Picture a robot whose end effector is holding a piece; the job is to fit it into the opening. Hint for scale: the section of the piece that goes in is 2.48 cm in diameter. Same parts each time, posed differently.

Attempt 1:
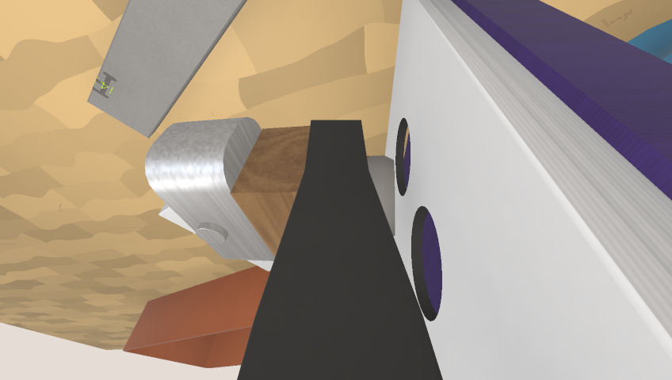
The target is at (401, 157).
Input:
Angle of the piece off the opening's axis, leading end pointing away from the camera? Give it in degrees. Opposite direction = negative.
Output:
-8.1

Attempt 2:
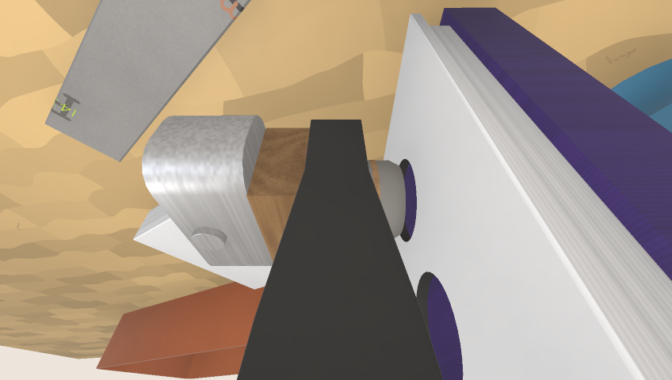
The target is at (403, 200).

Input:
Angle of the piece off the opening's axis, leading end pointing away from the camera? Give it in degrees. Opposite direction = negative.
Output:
0.0

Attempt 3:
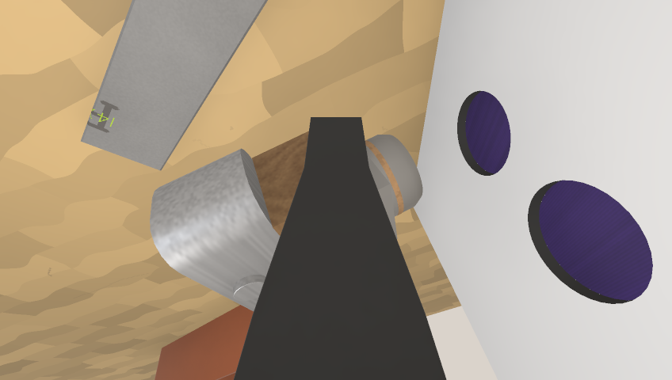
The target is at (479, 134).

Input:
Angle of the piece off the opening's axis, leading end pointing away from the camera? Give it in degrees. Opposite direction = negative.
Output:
+3.1

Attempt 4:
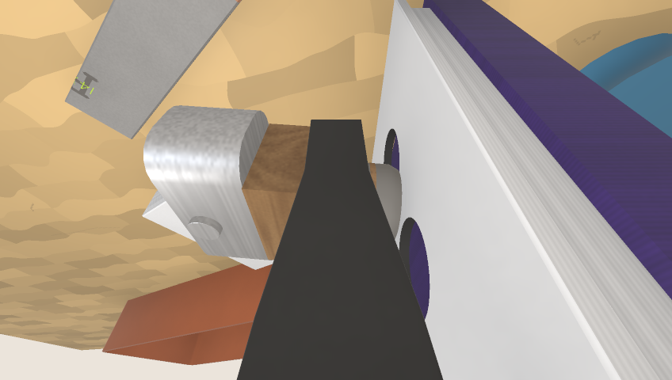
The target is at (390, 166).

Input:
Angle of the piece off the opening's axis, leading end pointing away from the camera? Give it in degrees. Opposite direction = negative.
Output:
-2.3

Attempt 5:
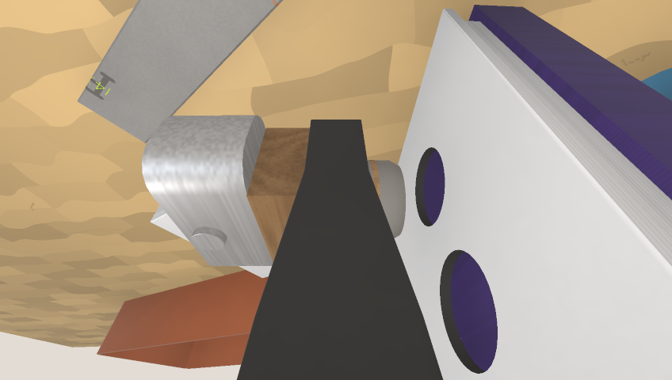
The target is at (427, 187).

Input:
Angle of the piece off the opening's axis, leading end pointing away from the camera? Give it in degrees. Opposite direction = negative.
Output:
-0.7

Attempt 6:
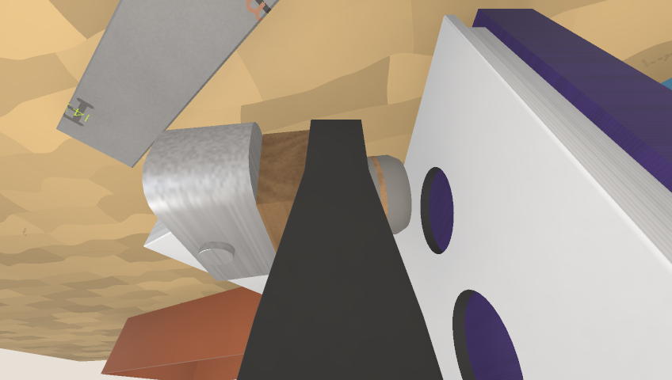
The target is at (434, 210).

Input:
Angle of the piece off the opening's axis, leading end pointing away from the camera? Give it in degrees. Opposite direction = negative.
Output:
+3.3

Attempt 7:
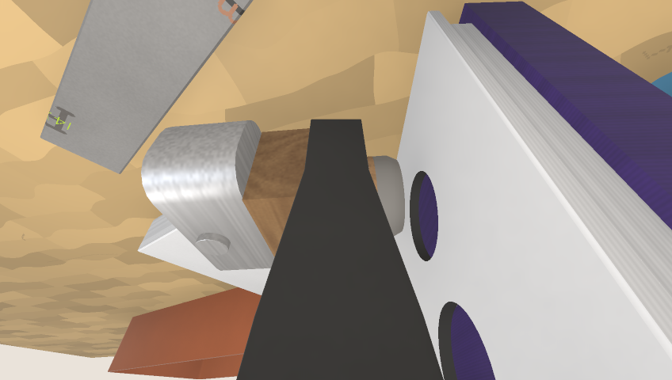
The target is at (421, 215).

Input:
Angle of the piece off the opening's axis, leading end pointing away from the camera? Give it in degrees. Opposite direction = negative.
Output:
-2.7

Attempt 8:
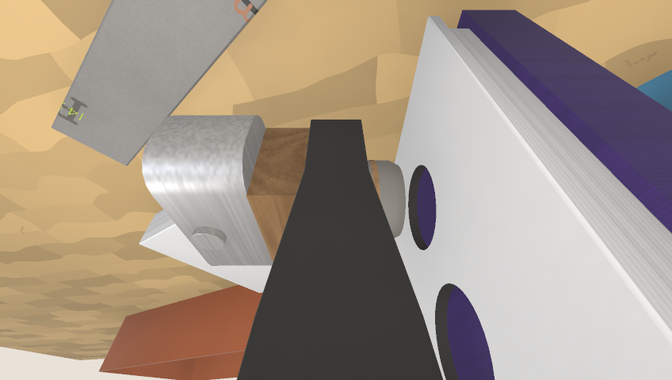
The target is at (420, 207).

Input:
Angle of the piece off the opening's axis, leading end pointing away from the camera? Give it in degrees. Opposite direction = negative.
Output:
-0.1
